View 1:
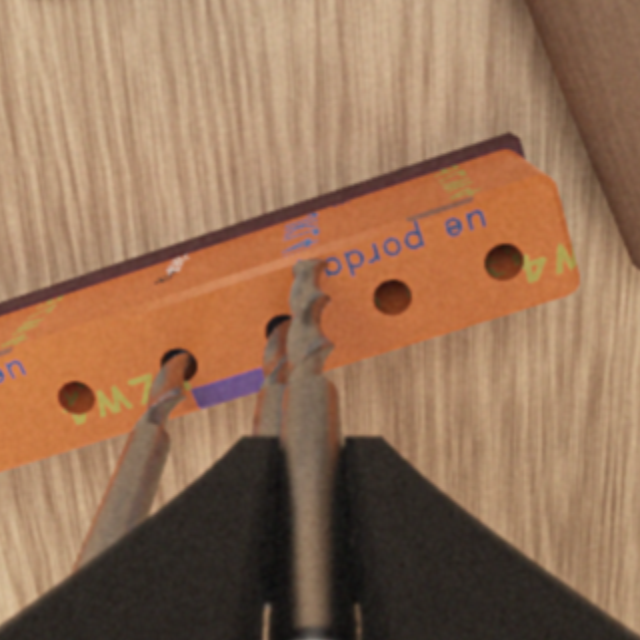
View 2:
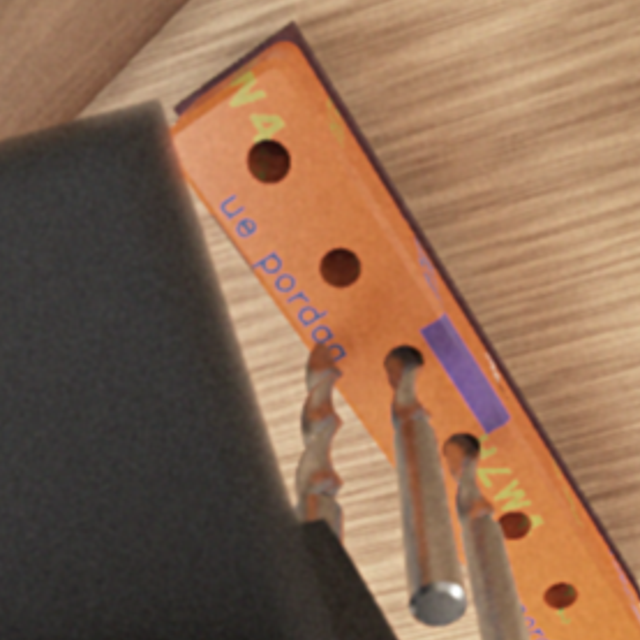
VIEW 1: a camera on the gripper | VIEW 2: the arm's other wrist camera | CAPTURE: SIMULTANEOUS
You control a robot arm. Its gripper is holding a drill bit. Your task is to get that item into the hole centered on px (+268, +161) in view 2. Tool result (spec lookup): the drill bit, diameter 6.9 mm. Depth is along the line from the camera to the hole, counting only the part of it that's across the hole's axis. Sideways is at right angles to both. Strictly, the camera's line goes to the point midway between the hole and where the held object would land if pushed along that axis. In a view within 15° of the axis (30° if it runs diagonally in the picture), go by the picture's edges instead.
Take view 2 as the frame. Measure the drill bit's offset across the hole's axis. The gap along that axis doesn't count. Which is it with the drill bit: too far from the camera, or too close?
Too far from the camera, 32.8 mm.
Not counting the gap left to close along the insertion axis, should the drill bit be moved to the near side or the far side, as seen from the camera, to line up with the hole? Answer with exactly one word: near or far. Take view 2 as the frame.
near
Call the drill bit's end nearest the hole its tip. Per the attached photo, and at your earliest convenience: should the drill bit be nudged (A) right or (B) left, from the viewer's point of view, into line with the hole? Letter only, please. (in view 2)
B
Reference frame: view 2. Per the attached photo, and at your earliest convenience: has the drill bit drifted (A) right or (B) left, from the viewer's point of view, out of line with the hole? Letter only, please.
A
